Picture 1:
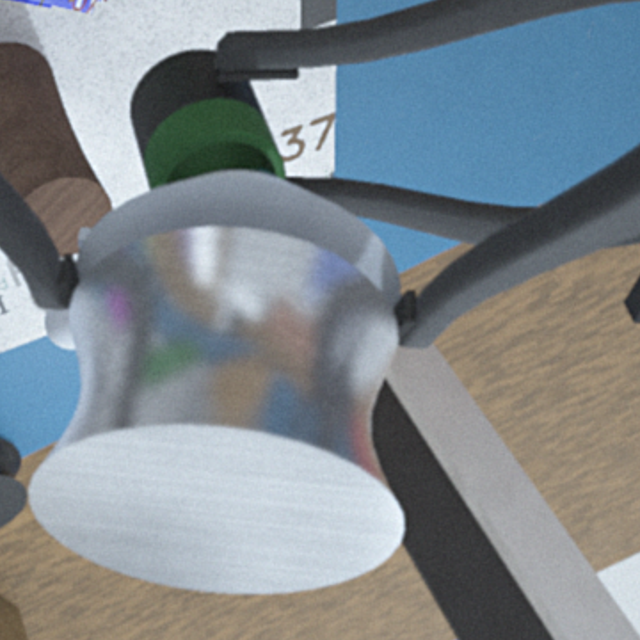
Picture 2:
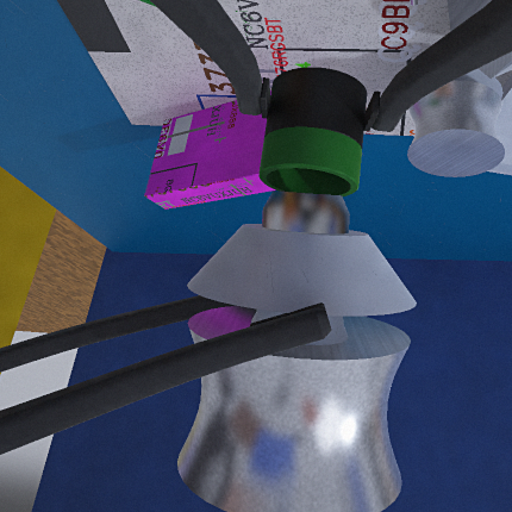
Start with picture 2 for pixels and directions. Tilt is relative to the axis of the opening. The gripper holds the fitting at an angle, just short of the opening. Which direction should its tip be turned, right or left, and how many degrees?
Right, 3 degrees

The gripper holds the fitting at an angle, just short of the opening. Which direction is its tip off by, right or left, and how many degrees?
Left, 3 degrees

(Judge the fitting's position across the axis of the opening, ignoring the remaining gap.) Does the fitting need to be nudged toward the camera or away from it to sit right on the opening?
Away from it

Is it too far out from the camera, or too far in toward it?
Too far in toward the camera, 3.8 mm.

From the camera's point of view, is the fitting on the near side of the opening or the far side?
The near side.

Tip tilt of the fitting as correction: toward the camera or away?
As correction, the tip should be tilted 18° away from the camera.
